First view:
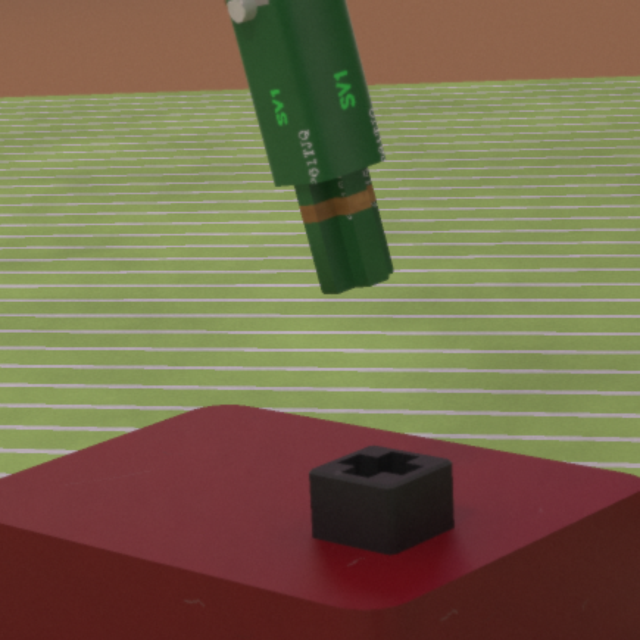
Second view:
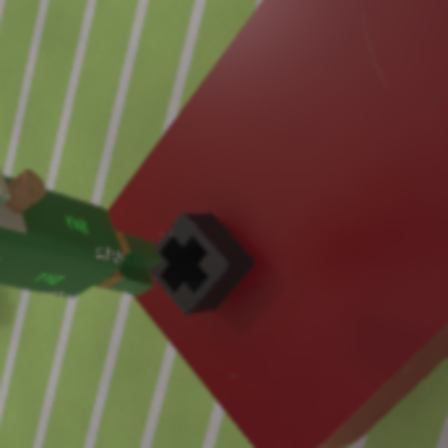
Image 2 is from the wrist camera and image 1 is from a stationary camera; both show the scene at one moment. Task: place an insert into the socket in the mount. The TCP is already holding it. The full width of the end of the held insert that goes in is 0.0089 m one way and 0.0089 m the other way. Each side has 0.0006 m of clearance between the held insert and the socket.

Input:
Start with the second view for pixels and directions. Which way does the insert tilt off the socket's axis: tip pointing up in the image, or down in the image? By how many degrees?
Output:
Down, 11°
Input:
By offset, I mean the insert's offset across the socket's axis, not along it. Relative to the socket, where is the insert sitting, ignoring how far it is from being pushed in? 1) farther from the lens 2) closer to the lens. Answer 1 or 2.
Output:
2
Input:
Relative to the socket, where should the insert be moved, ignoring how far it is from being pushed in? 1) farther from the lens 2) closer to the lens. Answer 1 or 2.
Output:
1
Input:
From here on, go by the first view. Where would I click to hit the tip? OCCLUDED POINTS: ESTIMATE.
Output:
(358, 283)
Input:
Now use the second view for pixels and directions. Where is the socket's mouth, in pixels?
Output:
(183, 264)
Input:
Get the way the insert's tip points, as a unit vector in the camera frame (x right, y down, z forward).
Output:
[0.63, 0.19, 0.75]
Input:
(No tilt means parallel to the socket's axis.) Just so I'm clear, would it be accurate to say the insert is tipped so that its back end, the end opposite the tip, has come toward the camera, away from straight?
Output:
Yes
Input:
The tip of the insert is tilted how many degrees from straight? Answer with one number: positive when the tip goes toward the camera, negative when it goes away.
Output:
-5°
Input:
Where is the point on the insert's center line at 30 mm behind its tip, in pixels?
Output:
(13, 234)
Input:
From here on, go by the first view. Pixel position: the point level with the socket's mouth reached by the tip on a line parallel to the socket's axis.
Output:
(366, 450)
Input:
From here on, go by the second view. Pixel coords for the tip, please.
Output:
(137, 265)
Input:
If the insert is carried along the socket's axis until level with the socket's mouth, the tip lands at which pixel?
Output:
(214, 258)
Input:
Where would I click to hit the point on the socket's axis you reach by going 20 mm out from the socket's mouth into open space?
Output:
(111, 271)
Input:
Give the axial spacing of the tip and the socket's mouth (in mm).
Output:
21.5 mm
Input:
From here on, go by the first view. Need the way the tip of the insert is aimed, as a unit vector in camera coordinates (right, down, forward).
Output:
[0.27, 0.94, 0.20]
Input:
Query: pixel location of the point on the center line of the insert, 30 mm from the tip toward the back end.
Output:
(297, 45)
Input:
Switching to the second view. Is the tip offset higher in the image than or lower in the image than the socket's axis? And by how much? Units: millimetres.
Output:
Higher, 0.4 mm
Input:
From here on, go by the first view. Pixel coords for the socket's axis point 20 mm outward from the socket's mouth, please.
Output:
(373, 306)
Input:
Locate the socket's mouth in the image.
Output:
(380, 464)
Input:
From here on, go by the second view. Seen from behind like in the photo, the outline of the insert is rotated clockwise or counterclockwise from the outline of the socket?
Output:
clockwise
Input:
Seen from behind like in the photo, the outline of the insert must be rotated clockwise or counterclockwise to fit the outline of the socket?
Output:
counterclockwise
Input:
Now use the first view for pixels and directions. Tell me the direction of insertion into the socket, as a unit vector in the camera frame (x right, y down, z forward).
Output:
[0.08, 0.96, 0.28]
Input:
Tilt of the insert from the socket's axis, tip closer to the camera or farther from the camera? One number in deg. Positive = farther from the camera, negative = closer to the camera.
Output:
-3
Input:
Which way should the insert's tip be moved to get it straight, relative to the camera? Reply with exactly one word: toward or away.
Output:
away
